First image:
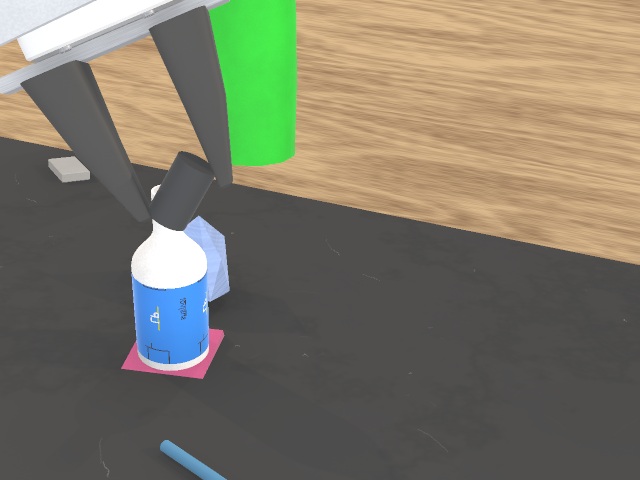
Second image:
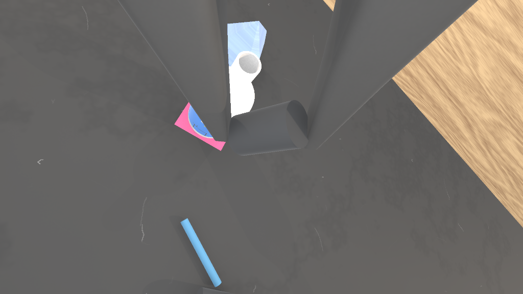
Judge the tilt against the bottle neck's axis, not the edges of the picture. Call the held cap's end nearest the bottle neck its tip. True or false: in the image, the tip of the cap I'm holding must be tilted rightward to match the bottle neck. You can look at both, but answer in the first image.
True
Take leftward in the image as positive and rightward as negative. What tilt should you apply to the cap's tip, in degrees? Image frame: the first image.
-29°
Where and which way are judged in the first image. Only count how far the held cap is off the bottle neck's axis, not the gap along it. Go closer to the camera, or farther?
Farther.
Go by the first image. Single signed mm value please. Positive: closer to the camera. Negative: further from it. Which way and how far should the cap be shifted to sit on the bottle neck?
-38
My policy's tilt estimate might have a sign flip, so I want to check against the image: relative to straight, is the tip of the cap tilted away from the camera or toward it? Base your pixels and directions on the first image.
The tip is tilted toward the camera.
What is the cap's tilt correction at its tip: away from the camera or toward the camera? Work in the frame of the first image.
The tip needs 4° away from the camera.
